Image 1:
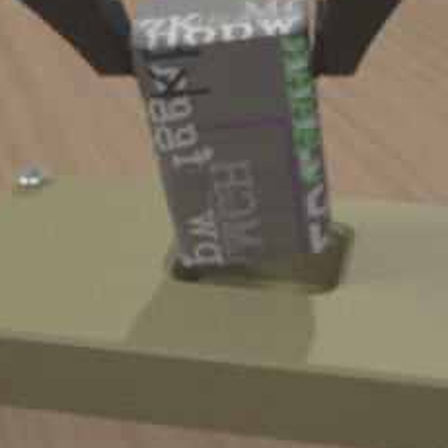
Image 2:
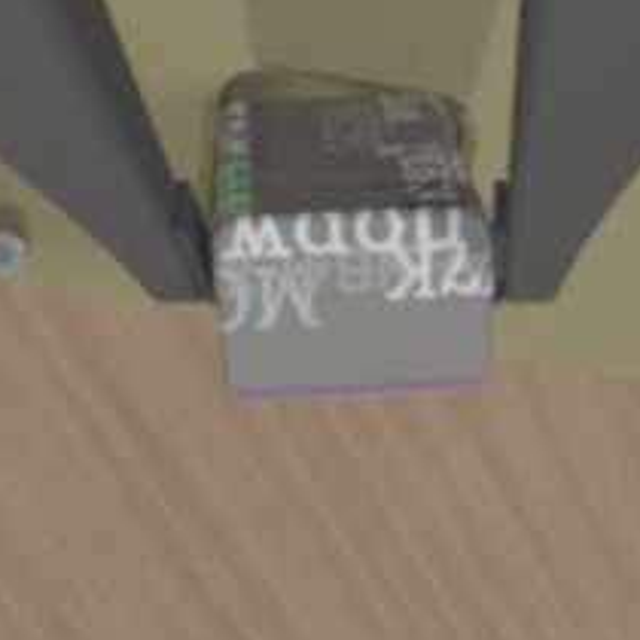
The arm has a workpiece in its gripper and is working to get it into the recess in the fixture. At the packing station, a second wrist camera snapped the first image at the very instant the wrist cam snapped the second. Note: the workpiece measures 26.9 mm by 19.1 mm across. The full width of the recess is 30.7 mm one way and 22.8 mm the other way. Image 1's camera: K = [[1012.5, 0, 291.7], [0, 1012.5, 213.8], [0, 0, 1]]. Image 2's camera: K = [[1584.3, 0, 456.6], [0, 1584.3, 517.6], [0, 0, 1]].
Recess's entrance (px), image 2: (334, 176)
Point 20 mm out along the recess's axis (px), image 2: (323, 246)

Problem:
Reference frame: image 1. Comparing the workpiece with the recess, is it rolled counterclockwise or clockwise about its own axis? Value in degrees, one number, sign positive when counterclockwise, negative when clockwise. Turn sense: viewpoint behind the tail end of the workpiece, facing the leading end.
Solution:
10

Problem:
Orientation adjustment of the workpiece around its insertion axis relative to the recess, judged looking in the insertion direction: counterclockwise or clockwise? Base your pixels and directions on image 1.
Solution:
clockwise
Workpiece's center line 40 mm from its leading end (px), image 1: (222, 29)

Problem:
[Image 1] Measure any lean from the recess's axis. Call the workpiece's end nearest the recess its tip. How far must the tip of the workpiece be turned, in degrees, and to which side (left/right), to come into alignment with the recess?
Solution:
7 degrees, left

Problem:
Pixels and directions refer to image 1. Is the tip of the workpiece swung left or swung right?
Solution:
It's swung right.
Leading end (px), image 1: (257, 229)
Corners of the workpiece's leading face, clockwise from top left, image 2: (221, 105), (439, 96), (441, 241), (232, 250)
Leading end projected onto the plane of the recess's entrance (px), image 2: (337, 155)
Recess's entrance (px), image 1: (261, 249)

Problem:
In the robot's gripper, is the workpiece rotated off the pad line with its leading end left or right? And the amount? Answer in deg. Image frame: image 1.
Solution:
Right, 7°
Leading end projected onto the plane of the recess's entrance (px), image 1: (258, 257)

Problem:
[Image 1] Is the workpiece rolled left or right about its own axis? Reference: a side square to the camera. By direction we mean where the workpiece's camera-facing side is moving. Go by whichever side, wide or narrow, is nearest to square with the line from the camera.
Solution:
Left
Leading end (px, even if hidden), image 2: (334, 175)

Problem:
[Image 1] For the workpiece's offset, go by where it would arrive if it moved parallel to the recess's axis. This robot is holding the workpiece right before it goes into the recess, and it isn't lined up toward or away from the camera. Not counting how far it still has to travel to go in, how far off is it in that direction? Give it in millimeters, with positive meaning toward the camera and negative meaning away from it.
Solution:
+2.8 mm

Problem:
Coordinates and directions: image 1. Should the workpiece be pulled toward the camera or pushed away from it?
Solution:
pushed
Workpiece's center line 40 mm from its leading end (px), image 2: (354, 295)
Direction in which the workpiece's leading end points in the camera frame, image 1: [0.12, 0.79, 0.60]
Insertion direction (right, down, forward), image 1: [0.00, 0.86, 0.51]

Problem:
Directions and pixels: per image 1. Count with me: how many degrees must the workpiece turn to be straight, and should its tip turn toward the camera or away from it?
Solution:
6 degrees, toward the camera.

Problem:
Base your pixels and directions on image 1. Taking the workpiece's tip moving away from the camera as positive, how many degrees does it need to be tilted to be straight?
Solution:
-6°
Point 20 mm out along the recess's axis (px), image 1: (259, 153)
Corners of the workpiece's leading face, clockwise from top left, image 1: (190, 206), (327, 192), (330, 253), (182, 267)
